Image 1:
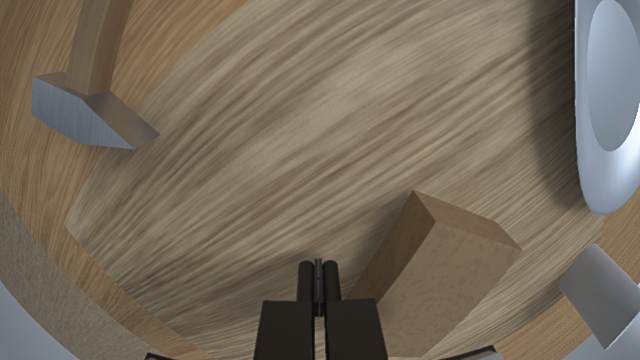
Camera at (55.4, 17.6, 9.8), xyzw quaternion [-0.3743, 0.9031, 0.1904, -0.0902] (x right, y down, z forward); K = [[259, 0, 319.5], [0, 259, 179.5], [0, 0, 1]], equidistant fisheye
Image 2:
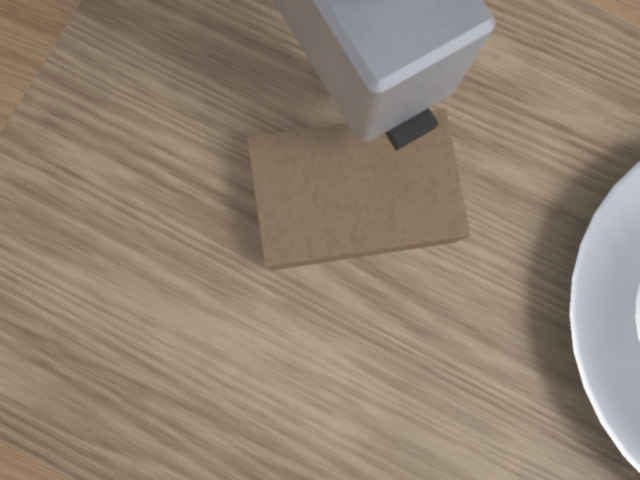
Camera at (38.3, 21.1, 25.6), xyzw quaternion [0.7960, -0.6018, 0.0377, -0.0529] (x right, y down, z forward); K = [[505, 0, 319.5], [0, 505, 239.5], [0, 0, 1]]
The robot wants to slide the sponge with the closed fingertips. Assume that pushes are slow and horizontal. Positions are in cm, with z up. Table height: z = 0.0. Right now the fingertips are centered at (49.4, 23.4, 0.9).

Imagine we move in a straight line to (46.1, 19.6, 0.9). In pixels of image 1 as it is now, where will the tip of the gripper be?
(420, 254)

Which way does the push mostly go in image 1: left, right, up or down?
right

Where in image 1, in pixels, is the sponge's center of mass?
(421, 292)

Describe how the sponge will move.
It slides, and turns clockwise by about 25° (seen from above).
